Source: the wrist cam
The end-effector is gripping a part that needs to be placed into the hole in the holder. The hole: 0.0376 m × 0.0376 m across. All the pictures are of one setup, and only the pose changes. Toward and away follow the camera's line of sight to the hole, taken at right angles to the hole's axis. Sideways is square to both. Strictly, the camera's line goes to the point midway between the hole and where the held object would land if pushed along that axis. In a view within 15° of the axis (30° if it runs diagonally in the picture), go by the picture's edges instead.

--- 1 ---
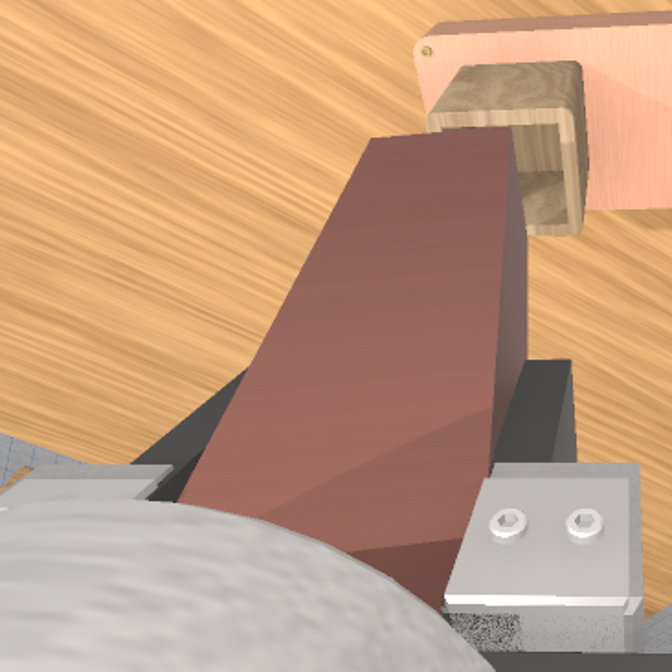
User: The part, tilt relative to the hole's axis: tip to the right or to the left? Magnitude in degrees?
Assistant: left, 7 degrees

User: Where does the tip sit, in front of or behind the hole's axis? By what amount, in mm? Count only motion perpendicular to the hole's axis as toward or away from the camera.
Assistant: in front, 6.5 mm

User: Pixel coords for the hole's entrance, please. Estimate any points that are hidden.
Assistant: (507, 178)

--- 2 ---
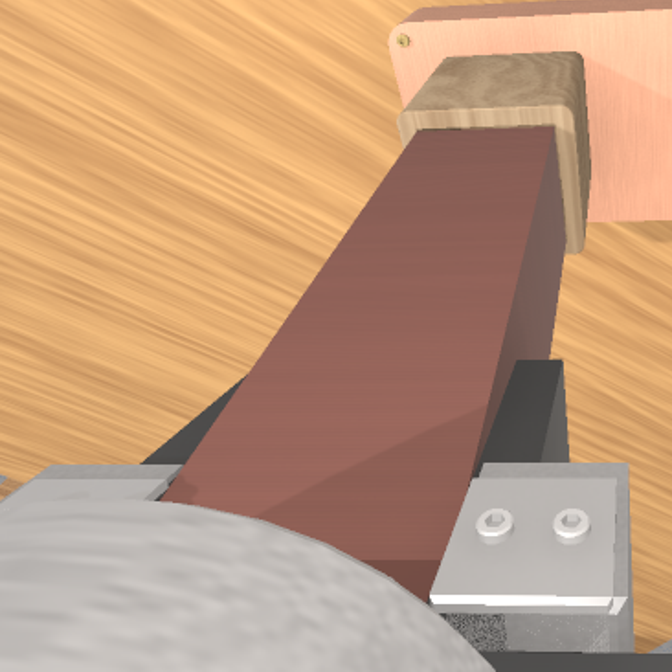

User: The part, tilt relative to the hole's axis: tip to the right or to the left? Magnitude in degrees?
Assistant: 0 degrees

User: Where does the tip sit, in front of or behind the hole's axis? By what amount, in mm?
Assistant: 0.0 mm

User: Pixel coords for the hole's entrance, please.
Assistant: (495, 188)
